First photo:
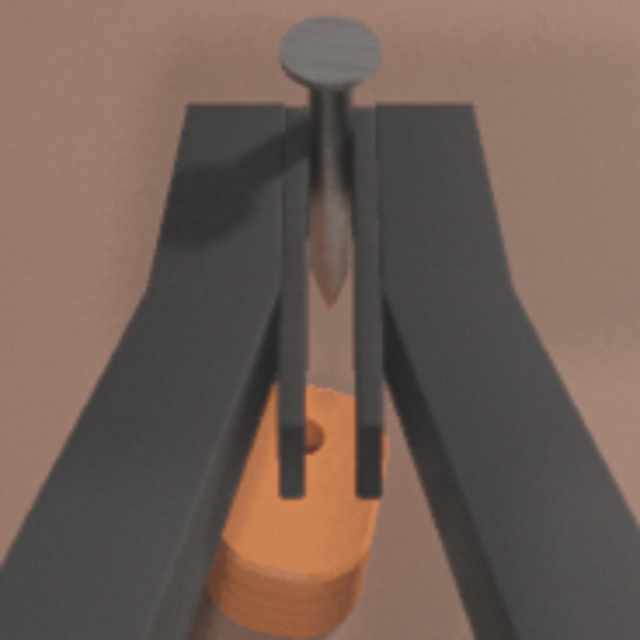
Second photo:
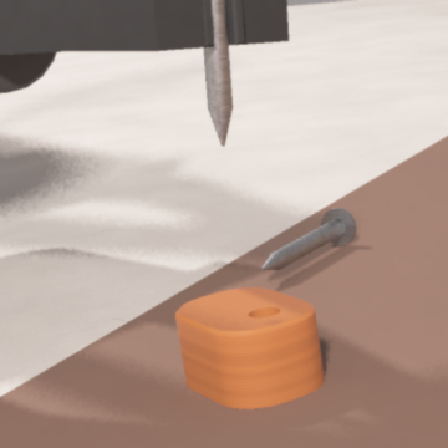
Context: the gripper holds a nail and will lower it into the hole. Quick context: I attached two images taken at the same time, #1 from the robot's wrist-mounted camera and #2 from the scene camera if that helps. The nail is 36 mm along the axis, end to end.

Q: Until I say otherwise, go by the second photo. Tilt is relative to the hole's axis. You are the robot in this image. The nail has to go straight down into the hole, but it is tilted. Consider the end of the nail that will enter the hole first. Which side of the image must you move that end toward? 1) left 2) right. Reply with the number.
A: 2
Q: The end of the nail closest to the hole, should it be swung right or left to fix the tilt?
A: It should be swung right.
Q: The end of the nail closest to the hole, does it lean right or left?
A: It leans left.
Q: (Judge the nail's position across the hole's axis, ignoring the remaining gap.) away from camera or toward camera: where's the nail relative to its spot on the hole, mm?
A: away from camera, 2.4 mm
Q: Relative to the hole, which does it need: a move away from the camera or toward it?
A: toward
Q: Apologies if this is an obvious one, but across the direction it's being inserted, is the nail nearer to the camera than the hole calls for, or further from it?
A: further
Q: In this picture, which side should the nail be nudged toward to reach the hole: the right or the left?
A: It should be nudged toward the right.
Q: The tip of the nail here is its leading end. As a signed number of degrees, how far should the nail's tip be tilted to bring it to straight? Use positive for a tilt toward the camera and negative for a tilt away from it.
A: -3.1°
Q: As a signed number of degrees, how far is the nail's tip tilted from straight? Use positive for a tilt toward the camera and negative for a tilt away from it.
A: +3.1°
